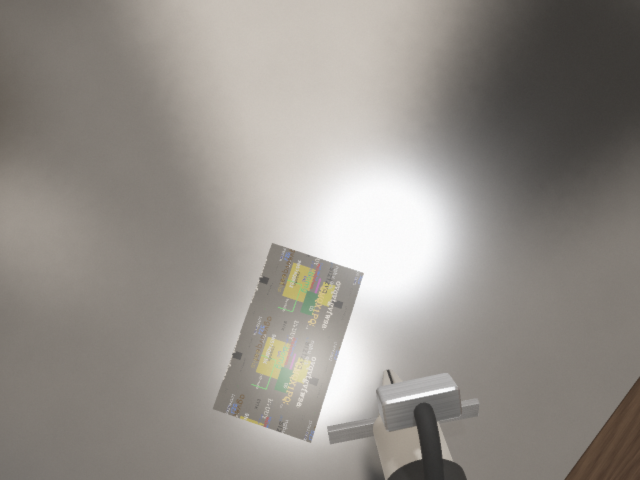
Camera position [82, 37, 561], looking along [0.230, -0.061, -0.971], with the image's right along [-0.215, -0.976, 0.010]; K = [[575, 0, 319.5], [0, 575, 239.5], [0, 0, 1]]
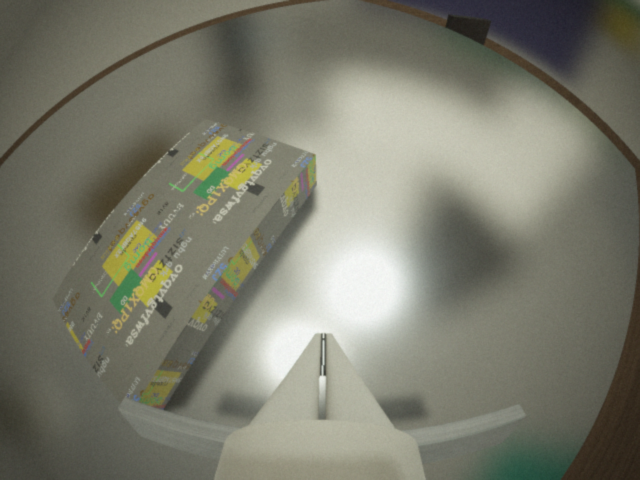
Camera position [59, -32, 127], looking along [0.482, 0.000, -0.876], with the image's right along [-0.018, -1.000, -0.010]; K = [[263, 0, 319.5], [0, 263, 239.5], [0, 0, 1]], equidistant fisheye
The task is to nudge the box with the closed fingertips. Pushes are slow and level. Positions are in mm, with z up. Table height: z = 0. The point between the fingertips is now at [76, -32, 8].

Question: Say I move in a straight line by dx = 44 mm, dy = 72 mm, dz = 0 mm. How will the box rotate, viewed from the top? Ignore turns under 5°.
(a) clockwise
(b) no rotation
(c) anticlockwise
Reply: b

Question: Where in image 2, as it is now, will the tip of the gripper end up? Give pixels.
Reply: [191, 251]

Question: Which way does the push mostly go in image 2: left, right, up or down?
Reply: left

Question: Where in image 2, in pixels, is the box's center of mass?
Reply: [172, 240]

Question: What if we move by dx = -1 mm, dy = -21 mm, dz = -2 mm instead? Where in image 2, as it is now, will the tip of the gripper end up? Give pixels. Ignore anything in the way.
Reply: [370, 336]

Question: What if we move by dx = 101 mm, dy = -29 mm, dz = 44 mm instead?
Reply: [373, 109]

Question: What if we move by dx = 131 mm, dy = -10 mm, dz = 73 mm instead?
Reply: [335, 39]
